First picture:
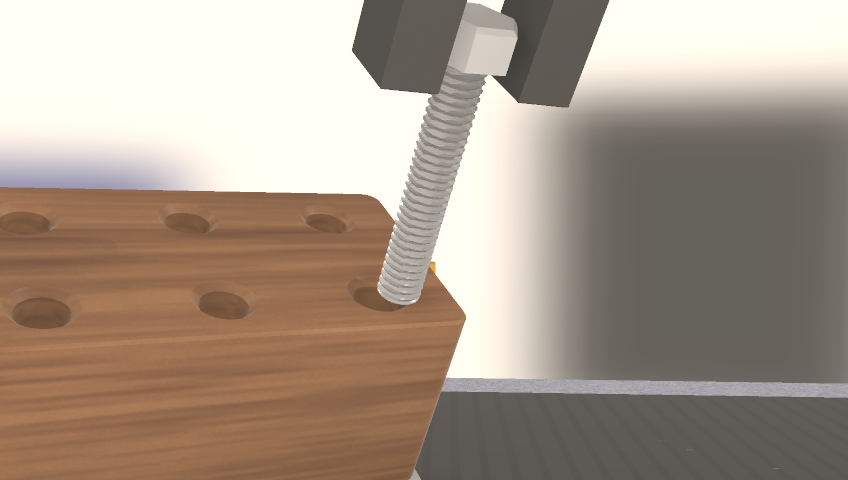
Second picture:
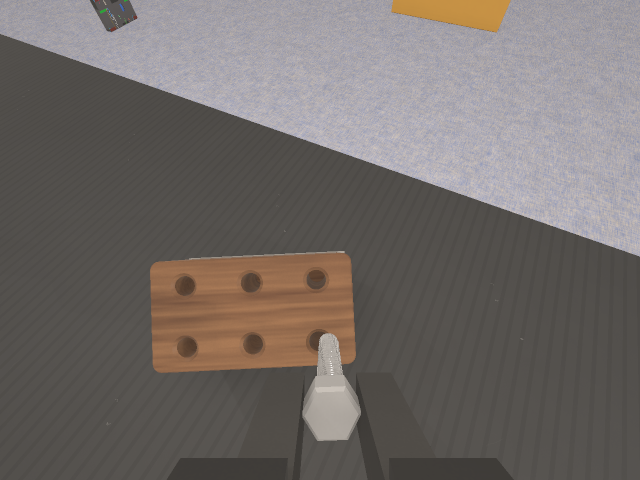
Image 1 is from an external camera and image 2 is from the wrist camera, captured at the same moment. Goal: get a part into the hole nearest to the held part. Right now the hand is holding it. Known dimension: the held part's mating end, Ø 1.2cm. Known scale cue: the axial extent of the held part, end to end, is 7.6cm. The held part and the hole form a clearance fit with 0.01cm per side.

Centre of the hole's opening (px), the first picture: (377, 293)
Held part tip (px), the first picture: (398, 292)
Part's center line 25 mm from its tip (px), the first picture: (421, 211)
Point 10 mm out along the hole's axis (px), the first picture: (386, 261)
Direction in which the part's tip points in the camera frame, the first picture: [-0.25, 0.84, 0.49]
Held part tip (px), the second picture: (328, 342)
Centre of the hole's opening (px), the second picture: (319, 342)
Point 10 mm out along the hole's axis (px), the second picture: (319, 347)
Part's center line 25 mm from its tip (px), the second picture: (329, 358)
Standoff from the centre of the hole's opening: 0.3 mm
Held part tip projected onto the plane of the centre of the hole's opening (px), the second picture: (328, 342)
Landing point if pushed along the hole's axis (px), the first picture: (397, 293)
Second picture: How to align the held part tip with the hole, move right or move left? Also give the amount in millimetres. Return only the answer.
5.8 mm left
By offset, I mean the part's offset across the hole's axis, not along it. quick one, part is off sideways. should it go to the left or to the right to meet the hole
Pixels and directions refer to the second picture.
to the left
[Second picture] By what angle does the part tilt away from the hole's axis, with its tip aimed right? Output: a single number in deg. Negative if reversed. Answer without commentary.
1
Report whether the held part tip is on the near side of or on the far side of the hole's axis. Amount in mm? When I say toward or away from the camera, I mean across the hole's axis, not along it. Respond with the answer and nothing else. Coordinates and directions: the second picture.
0.4 mm to the far side
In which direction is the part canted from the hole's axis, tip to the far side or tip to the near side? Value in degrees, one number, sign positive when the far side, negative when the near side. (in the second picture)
-1
